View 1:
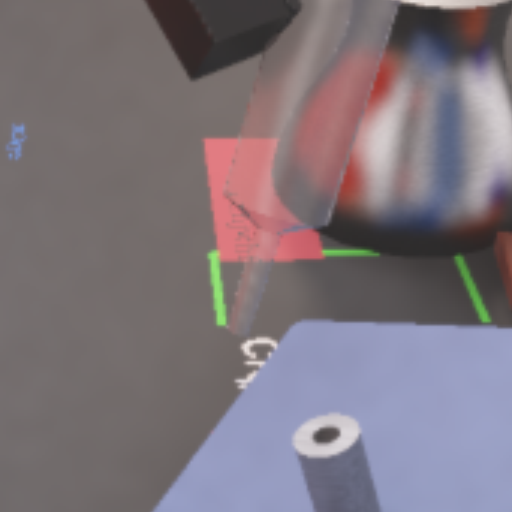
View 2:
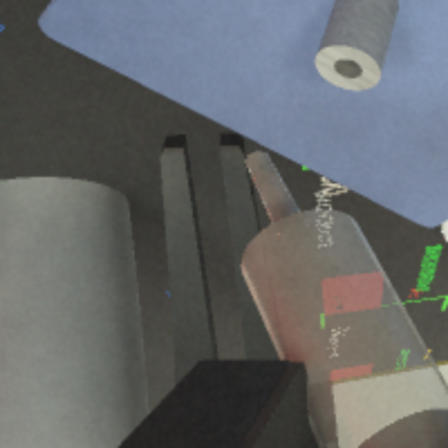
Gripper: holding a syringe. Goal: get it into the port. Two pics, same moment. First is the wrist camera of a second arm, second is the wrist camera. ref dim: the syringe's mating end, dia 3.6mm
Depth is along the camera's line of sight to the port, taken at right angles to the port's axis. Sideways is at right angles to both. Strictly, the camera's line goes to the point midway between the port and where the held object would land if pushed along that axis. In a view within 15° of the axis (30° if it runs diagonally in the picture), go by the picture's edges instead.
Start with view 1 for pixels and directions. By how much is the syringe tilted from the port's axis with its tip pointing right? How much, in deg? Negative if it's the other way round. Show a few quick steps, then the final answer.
Tip at (237, 331)
30 mm back along its center line: (304, 114)
If it were straight, that would be at (172, 126)
The difference has a component of 130.9 px right
At about 8.13 px/mm, that's 130.9 / 8.13 = 16.1 mm
Its tail end leans asin(16.1 / 30) = 32° that way, so its tip points left
Answer: -32
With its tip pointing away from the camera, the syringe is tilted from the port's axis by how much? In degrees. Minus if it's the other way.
-10
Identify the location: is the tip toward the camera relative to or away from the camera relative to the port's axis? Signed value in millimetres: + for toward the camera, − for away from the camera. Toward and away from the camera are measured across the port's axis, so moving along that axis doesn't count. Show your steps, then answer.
View 1: tip at (237, 331), port at (326, 435)
View 2: tip at (257, 159), port at (348, 68)
Let g be the gap along the axis, d the offset away from view 1's camera, and s the offset to the right in view 1
s ≈ -7.6 mm
In view 1 it looks 16.3 mm out along the axis: 0.81 g + 0.59 d + 0.02 s = 16.3
In view 2 it looks 15.4 mm out along the axis: 0.75 g - 0.65 d - 0.15 s = 15.4
Solving: g = 19.7 mm, d = 0.8 mm
Answer: -0.8
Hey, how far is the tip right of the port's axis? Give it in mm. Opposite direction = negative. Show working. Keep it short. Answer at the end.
Tip at (237, 331), port at (326, 435)
Gap along the axis ≈ 19.8 mm
Pushed straight in, it lands at (274, 446)
Its miss has a component of 53.2 px left
Scale that way ≈ 7.04 px/mm
Offset = 53.2 / 7.04 = 7.6 mm
Answer: -7.6
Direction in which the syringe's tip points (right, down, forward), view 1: [-0.26, 0.92, 0.28]
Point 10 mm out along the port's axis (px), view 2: (333, 118)
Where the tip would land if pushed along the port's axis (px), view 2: (294, 55)
